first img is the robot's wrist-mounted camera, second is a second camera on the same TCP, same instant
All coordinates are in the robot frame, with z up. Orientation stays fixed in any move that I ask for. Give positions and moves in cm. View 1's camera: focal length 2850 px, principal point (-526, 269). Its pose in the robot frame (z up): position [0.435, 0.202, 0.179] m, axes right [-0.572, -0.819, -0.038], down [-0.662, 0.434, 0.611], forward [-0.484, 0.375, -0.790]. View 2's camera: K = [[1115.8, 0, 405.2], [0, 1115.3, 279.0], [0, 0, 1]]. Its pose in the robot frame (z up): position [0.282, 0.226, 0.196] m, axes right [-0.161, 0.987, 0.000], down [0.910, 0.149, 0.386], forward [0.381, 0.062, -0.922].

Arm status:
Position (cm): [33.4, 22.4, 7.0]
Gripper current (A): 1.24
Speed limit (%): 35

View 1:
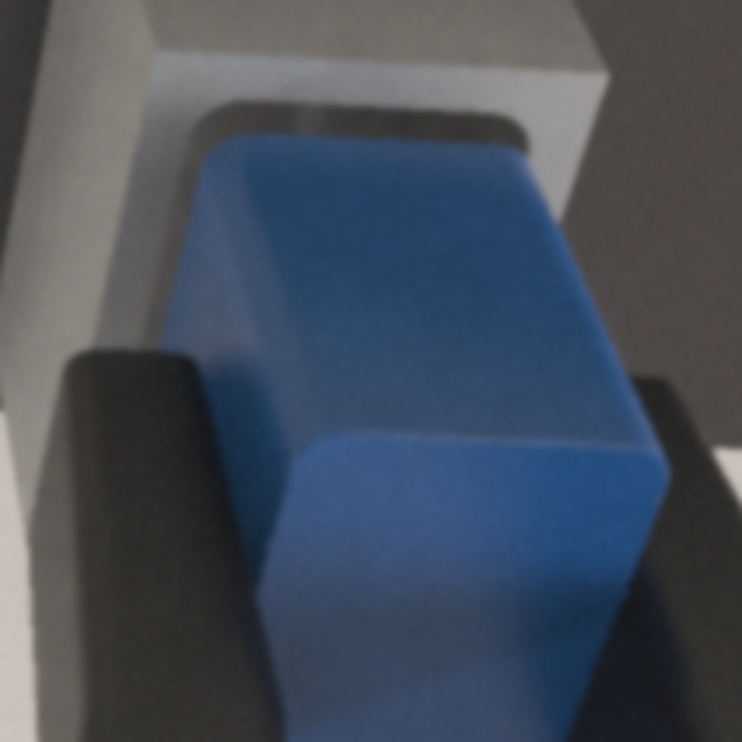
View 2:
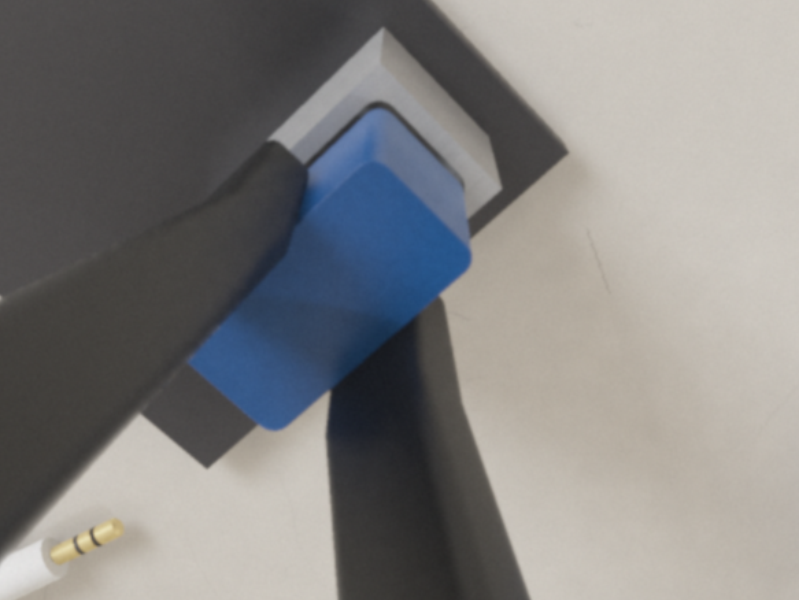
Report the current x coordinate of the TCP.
33.4 cm
